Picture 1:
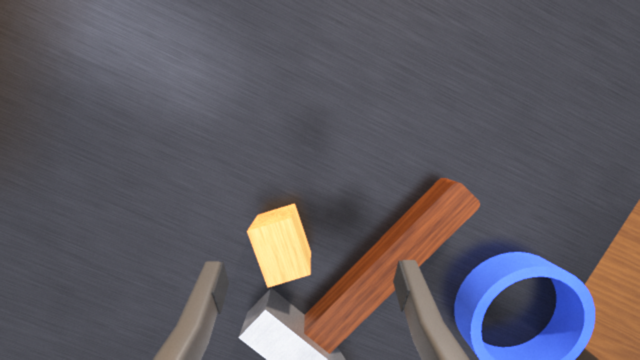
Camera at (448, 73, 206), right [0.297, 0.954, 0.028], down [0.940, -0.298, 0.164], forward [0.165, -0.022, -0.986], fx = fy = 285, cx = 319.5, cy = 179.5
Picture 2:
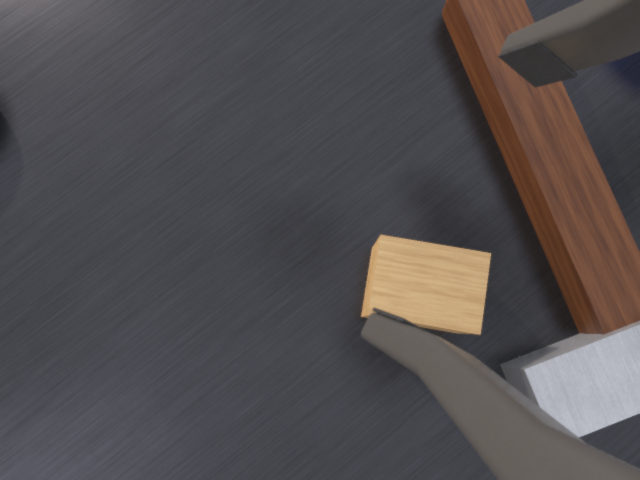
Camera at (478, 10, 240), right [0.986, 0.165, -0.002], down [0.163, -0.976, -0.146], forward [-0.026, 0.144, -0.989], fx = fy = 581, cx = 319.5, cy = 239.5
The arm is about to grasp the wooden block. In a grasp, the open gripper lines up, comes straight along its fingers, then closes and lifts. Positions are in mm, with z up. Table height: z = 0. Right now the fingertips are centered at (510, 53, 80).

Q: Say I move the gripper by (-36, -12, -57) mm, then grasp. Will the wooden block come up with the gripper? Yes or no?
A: No

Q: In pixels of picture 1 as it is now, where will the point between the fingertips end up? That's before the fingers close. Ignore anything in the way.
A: (276, 185)

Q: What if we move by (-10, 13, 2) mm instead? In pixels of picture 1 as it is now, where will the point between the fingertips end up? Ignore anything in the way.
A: (331, 246)

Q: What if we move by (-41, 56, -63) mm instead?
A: (373, 147)

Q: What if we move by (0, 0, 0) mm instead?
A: (311, 272)
